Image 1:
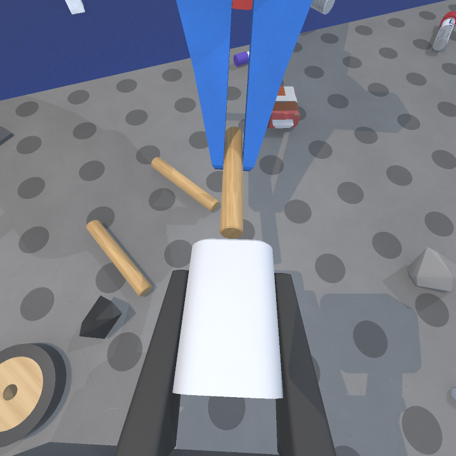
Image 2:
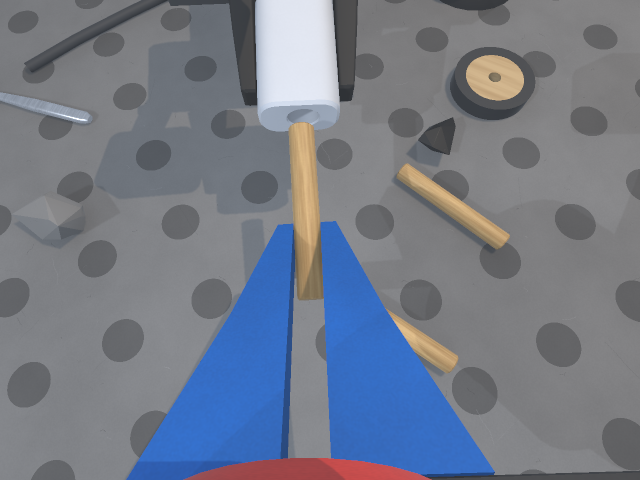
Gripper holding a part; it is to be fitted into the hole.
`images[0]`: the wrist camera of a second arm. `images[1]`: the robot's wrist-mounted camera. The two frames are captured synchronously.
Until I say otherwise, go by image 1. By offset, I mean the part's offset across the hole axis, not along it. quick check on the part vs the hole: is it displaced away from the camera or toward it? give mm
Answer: toward the camera, 4 mm
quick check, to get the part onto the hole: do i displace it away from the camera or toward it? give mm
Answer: away from the camera, 4 mm
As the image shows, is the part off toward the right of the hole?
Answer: Yes
